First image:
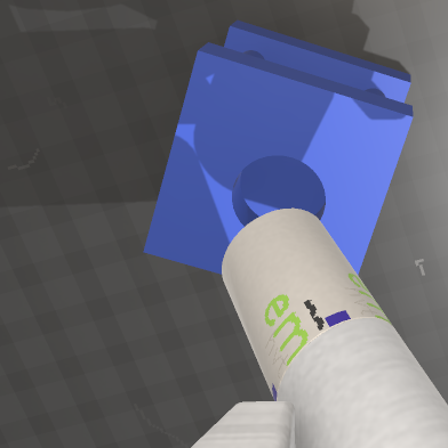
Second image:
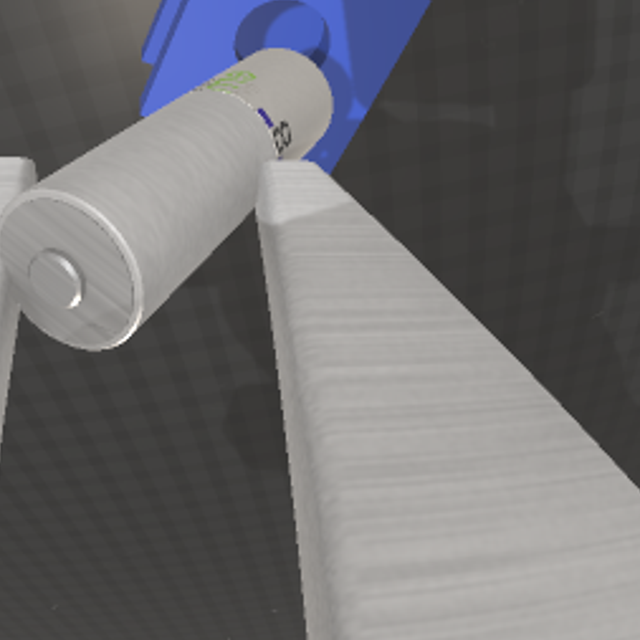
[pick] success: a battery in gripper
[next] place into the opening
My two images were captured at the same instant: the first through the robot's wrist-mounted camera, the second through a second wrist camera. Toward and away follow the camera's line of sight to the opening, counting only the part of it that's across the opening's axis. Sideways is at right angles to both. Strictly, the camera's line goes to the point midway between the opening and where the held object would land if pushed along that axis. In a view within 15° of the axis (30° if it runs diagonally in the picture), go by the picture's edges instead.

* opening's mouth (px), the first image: [278, 199]
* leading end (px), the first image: [275, 253]
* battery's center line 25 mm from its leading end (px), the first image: [357, 401]
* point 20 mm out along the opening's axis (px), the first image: [250, 270]
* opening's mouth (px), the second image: [282, 43]
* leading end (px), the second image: [281, 100]
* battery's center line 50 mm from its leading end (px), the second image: [62, 275]
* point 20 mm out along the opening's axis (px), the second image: [304, 111]
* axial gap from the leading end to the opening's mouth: 16.7 mm
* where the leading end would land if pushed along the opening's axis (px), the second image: [266, 45]
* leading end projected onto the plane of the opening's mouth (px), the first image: [294, 197]
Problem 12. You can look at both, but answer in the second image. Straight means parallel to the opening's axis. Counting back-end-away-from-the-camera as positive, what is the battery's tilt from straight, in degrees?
-21 degrees
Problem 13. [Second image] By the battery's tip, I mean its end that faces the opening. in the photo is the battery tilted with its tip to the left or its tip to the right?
right
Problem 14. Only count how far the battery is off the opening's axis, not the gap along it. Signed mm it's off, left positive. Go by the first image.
-2.2 mm
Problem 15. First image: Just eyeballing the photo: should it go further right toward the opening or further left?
It should go further left.
